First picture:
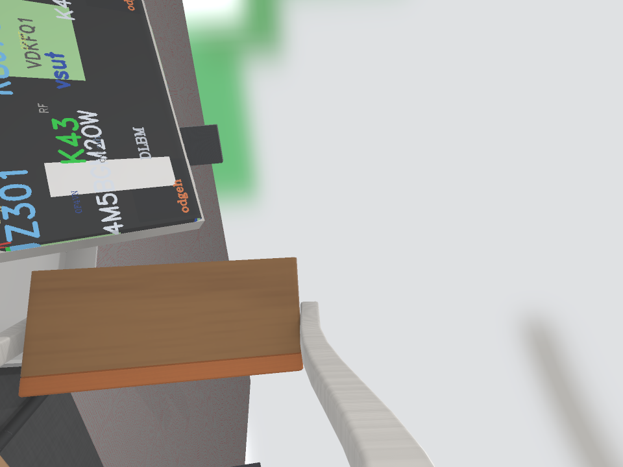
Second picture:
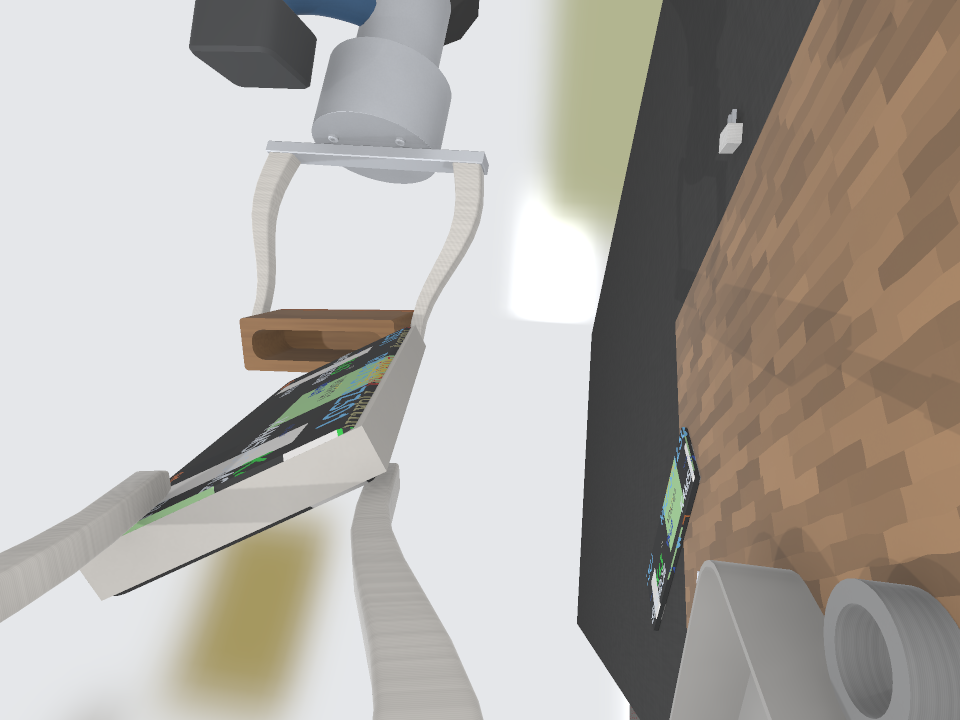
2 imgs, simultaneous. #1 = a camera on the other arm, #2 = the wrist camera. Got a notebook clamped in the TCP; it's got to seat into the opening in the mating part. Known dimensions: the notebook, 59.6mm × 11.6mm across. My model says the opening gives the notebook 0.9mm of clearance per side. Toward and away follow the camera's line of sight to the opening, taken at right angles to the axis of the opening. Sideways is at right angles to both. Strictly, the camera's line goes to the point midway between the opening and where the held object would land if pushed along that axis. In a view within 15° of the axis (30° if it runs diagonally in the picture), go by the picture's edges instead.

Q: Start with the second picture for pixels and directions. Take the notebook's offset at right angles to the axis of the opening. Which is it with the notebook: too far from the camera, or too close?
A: Too close to the camera, 18.0 mm.
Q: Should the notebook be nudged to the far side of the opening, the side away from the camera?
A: Yes
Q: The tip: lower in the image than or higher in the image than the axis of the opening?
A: lower
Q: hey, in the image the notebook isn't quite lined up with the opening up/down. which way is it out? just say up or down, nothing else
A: down
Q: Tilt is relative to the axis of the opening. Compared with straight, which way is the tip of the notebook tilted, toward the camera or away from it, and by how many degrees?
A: Away from the camera, 13°
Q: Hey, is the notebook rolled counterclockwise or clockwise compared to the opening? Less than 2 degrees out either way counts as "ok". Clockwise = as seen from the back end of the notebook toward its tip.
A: counterclockwise
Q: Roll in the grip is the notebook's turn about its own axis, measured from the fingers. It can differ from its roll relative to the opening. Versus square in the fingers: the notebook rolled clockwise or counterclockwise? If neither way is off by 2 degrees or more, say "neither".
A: counterclockwise
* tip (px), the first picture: (114, 239)
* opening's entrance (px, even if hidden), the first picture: (180, 268)
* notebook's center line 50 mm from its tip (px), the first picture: (83, 105)
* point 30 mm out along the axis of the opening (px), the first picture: (181, 177)
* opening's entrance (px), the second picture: (316, 346)
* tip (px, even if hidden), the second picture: (353, 367)
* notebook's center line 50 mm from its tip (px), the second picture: (322, 403)
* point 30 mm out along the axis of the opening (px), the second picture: (275, 361)
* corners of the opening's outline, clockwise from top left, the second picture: (250, 329), (382, 331), (384, 363), (253, 359)
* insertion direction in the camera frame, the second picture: [0.21, -0.21, 0.96]
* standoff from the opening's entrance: 11.5 mm
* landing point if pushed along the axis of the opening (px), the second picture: (365, 360)
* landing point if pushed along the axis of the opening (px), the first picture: (112, 274)
